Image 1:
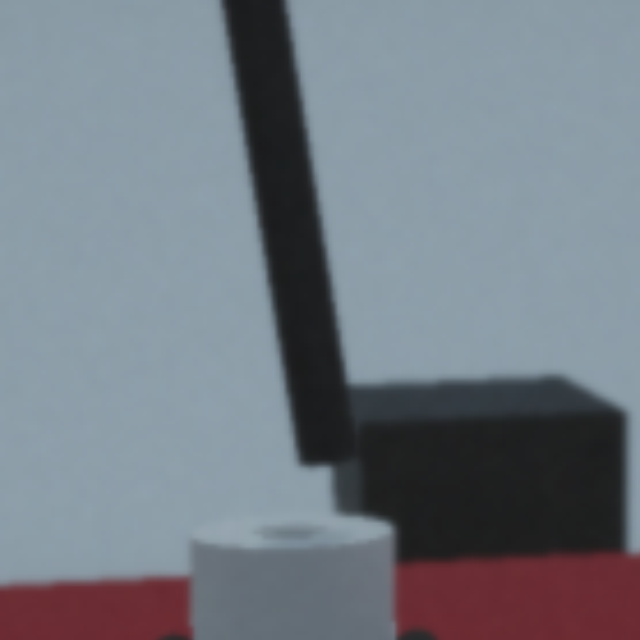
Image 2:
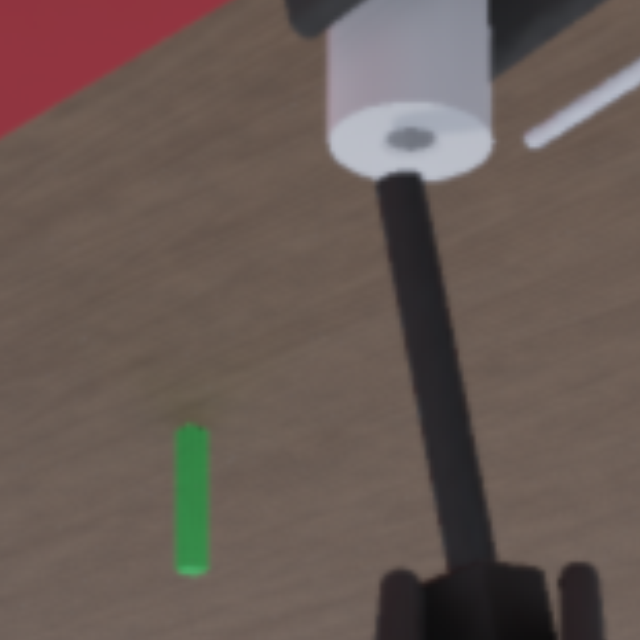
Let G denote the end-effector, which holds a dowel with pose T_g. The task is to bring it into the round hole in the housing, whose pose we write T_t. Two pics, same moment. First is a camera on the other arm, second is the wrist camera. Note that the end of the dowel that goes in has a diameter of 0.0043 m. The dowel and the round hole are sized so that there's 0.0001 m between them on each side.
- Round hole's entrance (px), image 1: (290,530)
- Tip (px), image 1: (328,459)
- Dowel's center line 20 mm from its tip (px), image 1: (282,176)
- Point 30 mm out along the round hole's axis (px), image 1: (279,101)
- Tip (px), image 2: (399,181)
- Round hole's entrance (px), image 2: (411,143)
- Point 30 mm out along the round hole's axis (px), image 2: (418,457)
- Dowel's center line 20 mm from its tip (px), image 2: (440,394)
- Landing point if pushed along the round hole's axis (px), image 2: (398,128)
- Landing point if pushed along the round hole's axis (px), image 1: (330,531)

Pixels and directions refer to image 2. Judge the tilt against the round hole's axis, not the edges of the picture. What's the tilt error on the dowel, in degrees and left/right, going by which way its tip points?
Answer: 9° left

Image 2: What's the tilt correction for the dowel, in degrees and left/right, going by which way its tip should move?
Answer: 9° right

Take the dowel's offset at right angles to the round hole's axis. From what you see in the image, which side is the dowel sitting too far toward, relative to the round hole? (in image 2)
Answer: The left

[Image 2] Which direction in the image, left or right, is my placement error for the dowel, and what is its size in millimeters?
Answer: Left, 1.1 mm

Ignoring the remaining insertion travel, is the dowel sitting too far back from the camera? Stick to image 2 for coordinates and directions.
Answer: No.

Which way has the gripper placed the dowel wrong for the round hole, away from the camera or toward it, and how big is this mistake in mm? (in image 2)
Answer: Toward the camera, 2.7 mm.

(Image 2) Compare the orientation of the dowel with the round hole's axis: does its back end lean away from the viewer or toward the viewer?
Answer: Away

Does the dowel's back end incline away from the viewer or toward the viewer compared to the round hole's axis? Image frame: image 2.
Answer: Away
